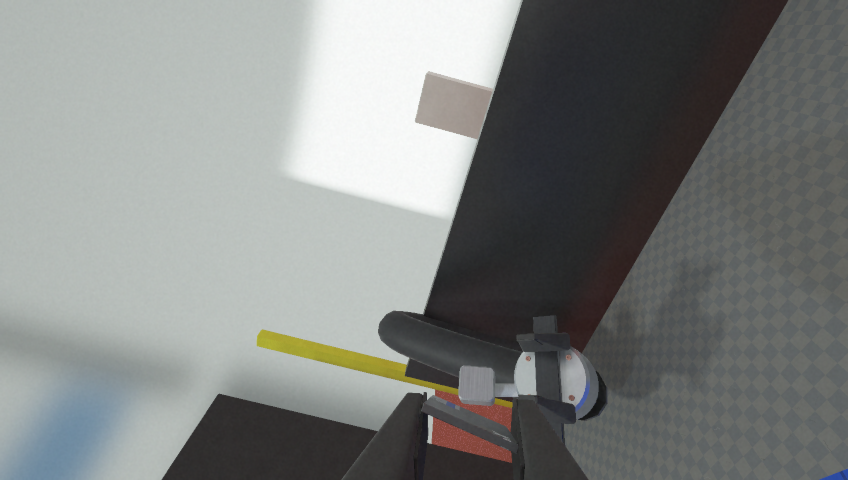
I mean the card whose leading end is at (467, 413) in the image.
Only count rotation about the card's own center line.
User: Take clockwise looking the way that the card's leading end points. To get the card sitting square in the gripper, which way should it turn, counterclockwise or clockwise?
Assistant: counterclockwise
